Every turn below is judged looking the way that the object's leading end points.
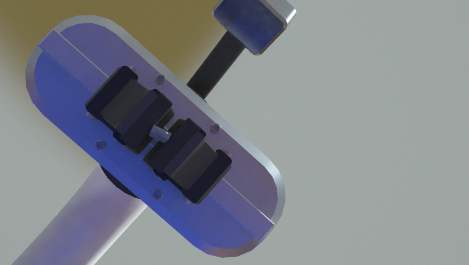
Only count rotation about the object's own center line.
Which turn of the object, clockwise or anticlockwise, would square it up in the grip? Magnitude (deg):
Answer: 16° anticlockwise
